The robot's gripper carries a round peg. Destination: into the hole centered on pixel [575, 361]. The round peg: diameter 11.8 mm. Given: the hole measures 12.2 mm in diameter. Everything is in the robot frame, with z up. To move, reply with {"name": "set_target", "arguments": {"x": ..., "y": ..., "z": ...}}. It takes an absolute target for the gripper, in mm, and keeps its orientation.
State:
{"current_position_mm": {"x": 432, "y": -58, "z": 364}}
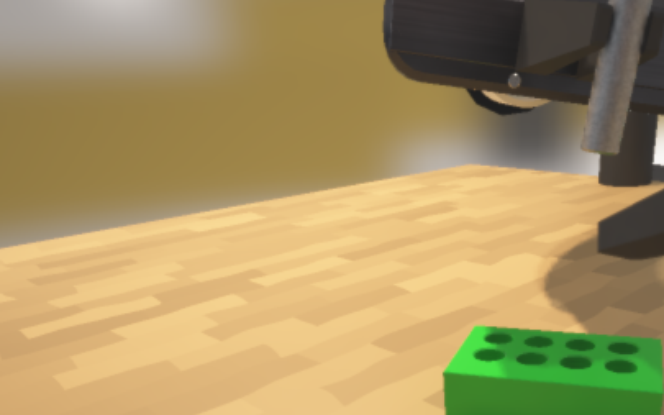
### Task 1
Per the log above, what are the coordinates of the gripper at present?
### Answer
{"x": 432, "y": -58, "z": 364}
